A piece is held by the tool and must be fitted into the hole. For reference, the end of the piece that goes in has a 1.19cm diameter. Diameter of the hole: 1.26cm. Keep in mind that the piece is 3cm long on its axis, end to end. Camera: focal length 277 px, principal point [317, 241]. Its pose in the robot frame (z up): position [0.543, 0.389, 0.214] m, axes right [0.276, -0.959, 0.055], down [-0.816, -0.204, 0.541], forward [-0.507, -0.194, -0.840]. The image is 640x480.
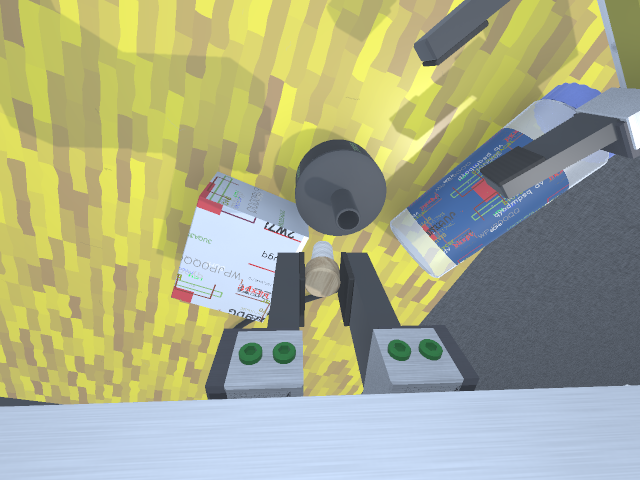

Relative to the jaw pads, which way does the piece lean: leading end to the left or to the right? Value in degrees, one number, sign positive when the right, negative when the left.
5

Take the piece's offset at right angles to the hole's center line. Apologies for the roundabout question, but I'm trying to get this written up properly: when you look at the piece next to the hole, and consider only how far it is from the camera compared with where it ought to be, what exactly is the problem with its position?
It's too far from the camera

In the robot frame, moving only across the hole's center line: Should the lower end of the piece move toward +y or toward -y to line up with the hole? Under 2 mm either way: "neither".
-y

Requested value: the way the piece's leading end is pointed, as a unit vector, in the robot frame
[-0.02, -0.10, -1.00]

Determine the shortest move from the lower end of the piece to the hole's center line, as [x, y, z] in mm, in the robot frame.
[11.3, -13.6, 0.0]

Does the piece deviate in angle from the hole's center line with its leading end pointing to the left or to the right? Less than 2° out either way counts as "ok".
Right

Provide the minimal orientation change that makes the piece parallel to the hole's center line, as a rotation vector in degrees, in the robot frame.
[6, -1, 0]

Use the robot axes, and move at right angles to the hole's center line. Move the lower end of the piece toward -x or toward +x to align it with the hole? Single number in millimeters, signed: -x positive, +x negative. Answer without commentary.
-11

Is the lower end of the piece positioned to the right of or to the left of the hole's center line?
Left

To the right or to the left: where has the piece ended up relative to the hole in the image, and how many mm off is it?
To the left, 17 mm

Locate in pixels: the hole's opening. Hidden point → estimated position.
[348, 220]

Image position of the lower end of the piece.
[322, 249]

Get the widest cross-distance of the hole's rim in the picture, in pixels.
22

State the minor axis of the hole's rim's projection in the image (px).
19

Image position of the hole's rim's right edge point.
[358, 218]

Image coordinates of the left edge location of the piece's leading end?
[313, 250]

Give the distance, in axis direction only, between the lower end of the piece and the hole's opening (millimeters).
19

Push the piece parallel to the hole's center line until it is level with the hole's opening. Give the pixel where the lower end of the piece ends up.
[320, 231]

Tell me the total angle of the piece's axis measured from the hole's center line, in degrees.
6
